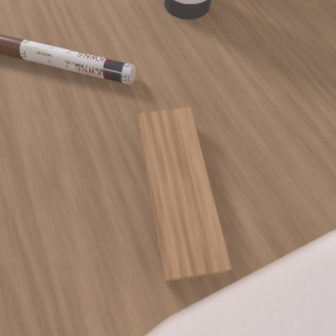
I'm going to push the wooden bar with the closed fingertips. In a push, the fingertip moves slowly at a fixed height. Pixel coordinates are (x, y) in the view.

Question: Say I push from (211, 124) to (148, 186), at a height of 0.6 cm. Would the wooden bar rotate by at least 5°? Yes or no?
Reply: Yes
